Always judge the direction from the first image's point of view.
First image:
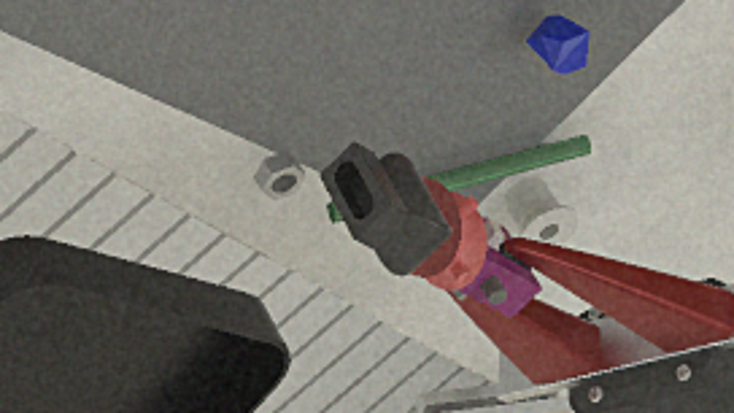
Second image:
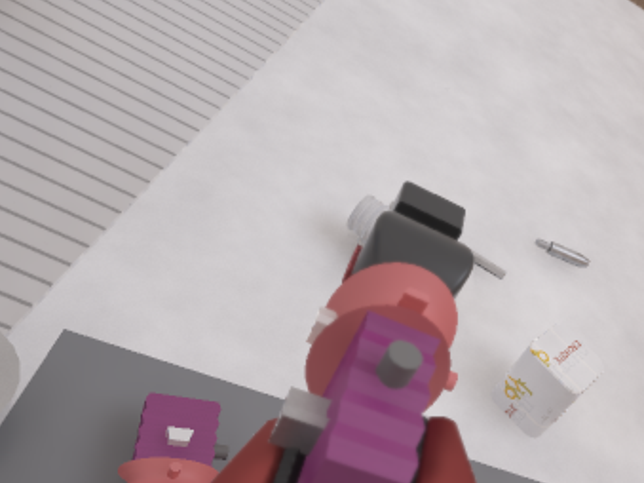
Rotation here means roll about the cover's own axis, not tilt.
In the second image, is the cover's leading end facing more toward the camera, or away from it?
away
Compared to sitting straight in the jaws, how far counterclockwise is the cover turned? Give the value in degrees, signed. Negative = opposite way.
31
